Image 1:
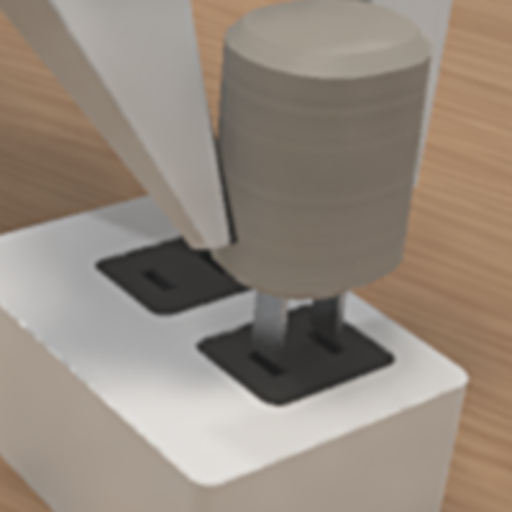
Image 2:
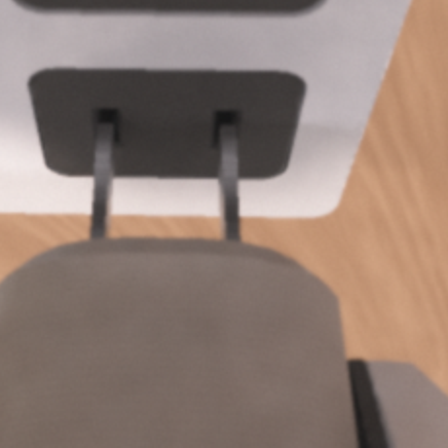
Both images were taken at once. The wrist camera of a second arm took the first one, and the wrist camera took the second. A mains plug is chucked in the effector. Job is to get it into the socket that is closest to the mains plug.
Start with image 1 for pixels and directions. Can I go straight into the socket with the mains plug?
Yes. It's lined up and straight, so guide it straight in.
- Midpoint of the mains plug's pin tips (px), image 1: (295, 345)
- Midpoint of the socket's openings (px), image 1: (296, 352)
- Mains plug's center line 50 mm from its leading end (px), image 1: (327, 61)
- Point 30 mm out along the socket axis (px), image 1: (315, 189)
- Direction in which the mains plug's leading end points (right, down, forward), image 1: [-0.03, 0.85, 0.53]
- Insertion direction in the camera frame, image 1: [-0.03, 0.85, 0.53]
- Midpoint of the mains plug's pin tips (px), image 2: (166, 136)
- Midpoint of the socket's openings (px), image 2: (166, 129)
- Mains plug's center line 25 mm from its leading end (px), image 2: (163, 390)
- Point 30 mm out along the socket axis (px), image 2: (162, 441)
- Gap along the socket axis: 1.2 mm
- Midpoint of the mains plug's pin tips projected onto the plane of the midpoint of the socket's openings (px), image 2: (166, 127)
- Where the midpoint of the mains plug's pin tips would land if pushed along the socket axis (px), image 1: (294, 350)
